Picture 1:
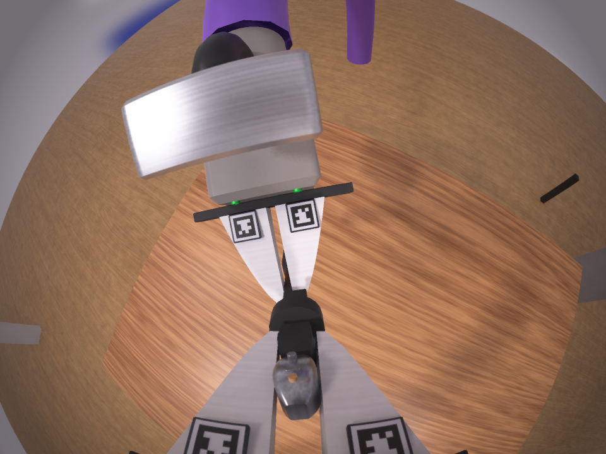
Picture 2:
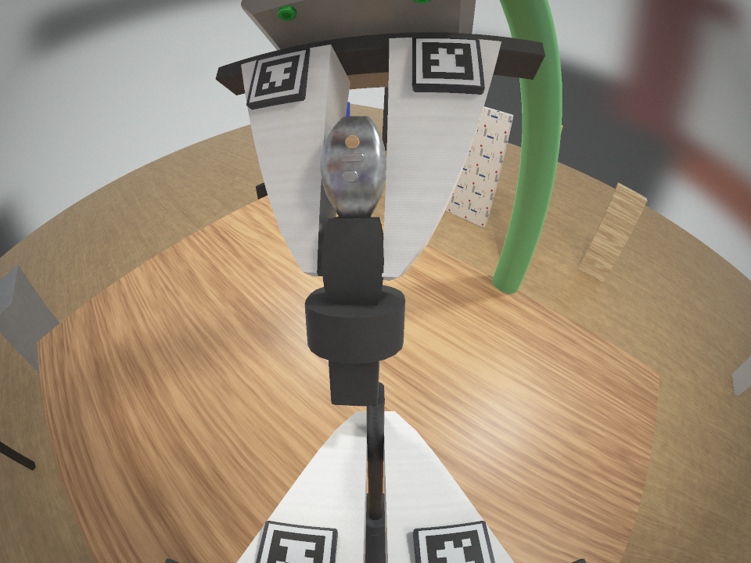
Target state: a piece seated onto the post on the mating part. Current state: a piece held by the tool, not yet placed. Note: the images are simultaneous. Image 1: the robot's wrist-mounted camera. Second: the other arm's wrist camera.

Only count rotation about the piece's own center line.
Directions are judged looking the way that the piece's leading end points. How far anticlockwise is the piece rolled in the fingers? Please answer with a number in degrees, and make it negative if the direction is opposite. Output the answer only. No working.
9.0

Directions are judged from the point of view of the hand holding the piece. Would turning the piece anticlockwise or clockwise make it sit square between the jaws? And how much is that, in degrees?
9.0 deg clockwise

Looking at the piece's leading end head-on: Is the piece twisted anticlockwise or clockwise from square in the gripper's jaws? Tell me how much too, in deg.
9.0 deg clockwise
